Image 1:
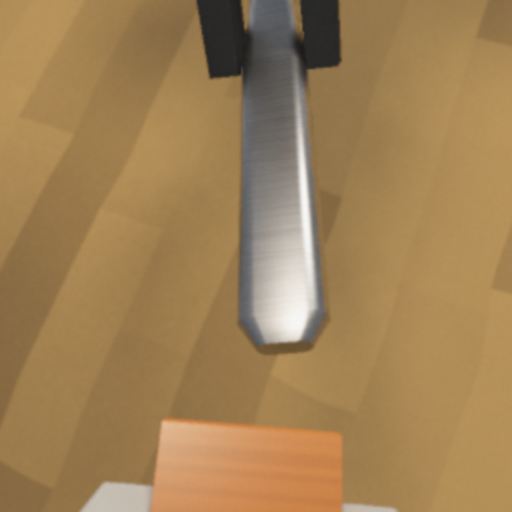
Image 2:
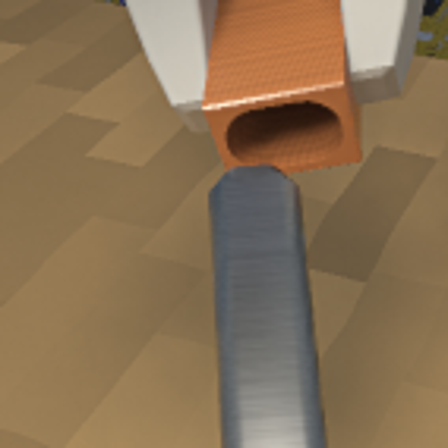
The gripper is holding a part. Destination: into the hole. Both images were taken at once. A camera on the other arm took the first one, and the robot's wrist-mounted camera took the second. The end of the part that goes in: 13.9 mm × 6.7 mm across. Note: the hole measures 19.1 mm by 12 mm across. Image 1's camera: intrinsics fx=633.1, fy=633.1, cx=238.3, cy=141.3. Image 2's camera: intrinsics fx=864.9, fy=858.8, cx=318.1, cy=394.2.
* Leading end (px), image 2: [252, 174]
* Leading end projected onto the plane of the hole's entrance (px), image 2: [256, 129]
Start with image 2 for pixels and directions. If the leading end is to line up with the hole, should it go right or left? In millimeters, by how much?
4 mm right
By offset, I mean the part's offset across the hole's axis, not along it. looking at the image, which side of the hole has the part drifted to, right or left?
left
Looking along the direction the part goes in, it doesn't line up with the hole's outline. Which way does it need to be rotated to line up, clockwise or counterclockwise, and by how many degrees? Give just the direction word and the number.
counterclockwise 12
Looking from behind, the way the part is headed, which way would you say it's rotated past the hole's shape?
Clockwise.
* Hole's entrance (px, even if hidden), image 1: [252, 432]
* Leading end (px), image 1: [284, 348]
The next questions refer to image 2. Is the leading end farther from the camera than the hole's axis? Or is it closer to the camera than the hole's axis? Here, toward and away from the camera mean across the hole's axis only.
Closer
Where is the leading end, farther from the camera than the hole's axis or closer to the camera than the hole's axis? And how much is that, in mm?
1 mm closer
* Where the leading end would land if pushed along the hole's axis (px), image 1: [281, 432]
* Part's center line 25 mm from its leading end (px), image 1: [279, 205]
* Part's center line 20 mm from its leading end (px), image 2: [261, 284]
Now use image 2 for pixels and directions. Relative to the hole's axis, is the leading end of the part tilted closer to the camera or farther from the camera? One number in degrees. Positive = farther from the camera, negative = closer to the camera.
-9
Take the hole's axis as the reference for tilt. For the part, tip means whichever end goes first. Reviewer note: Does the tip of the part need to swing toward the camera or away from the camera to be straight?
The tip needs to swing 9° away from the camera.
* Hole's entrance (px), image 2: [284, 136]
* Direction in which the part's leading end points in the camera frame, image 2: [-0.10, -0.90, 0.43]
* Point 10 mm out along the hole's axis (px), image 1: [256, 357]
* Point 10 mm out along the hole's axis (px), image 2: [281, 177]
